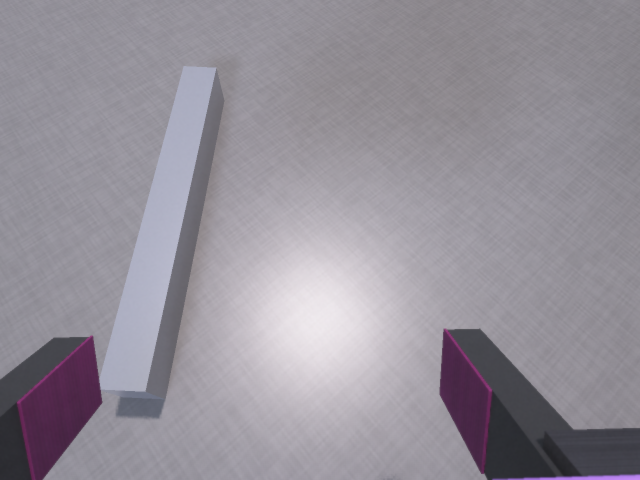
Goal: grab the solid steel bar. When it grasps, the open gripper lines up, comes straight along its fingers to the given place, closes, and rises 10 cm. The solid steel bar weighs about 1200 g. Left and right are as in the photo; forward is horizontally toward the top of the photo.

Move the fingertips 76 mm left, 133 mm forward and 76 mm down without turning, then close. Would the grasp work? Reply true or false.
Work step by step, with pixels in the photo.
Open fingertips: (77, 149) and (240, 147)
Their height above the table: 50 mm
Way in: clear.
Between the pads: nothing. They close 16 mm short of it.
Answer: false
